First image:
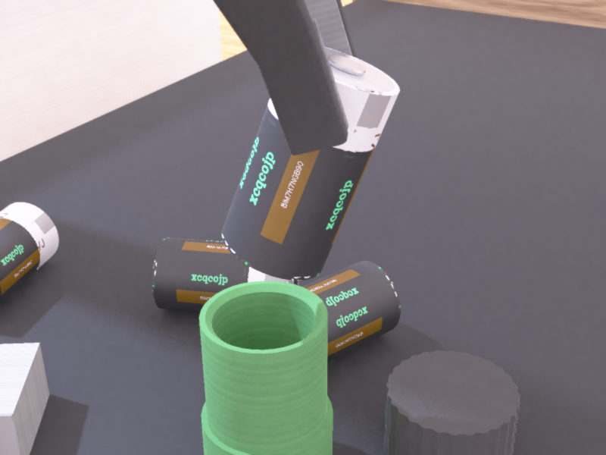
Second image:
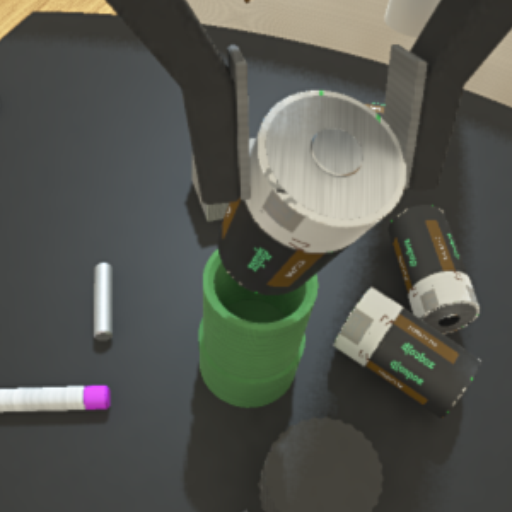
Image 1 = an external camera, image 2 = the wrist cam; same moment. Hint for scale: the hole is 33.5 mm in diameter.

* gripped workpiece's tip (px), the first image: (272, 249)
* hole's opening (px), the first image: (263, 314)
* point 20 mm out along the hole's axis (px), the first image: (261, 261)
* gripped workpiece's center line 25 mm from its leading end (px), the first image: (300, 179)
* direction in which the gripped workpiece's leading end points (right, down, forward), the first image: [-0.35, 0.84, 0.42]
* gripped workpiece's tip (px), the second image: (269, 244)
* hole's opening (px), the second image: (260, 279)
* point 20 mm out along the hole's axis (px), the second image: (266, 244)
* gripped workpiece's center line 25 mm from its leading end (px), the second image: (290, 215)
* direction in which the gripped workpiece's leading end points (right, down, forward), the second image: [-0.23, 0.08, 0.97]
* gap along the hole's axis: 2.42 cm
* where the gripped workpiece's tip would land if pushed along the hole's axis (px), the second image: (262, 287)
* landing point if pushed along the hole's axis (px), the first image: (274, 315)

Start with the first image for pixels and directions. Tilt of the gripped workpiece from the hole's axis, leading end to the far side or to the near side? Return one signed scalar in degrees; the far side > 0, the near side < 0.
-1

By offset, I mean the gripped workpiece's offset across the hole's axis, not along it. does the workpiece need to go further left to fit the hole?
yes

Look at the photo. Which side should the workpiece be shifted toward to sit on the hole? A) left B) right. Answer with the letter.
A

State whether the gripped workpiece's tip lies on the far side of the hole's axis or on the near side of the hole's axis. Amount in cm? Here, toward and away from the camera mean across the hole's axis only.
0.06 cm to the near side

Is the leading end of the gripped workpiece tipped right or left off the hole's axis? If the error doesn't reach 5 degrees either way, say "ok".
left

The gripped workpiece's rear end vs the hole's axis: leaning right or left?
right

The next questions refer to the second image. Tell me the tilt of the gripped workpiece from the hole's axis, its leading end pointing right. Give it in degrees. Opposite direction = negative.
-10

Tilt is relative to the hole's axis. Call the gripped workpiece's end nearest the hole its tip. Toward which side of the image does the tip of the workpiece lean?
Left
